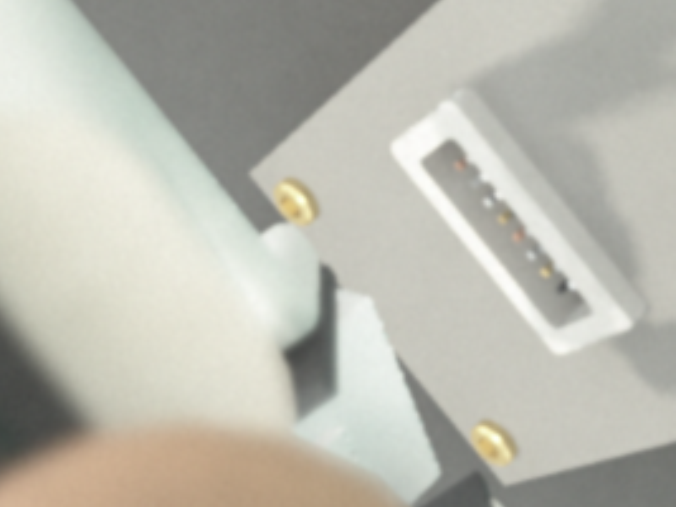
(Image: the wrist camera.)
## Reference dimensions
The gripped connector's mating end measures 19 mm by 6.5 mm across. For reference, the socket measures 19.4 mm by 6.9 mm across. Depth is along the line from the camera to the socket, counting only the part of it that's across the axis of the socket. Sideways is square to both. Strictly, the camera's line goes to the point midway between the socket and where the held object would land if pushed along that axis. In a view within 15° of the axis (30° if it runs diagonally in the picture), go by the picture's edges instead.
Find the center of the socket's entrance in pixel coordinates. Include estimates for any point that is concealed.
(504, 235)
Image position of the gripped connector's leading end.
(381, 379)
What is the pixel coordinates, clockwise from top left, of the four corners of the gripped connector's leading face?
(315, 280), (371, 295), (444, 474), (389, 455)
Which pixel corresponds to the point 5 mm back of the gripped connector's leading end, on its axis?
(341, 417)
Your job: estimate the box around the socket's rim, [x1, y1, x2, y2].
[415, 134, 596, 331]
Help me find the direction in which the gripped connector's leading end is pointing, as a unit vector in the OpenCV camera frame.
[0.66, -0.58, 0.48]
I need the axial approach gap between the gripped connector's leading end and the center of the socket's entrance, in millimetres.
17.1 mm
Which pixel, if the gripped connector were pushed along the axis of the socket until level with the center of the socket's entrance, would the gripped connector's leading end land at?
(508, 258)
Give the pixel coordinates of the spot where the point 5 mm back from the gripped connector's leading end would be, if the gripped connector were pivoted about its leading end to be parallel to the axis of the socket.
(340, 417)
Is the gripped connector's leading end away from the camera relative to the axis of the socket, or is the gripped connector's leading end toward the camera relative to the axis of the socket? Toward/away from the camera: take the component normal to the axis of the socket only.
Away
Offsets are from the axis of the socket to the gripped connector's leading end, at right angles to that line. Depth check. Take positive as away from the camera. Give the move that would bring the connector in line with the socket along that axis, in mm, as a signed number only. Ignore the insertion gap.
-2.1
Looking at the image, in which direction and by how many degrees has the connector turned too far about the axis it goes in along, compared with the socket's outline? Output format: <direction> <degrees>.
clockwise 30.9
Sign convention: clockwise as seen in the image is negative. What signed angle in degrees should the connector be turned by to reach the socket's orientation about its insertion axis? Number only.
30.9
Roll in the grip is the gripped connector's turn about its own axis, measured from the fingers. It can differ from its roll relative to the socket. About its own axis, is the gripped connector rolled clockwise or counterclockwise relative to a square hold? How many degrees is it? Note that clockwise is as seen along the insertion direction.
Clockwise, 23.6°
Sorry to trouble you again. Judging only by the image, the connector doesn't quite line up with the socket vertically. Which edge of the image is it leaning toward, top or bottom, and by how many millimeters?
Bottom, 1.7 mm
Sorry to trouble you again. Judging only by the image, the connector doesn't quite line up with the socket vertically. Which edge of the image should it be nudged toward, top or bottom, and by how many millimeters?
Top, 1.7 mm
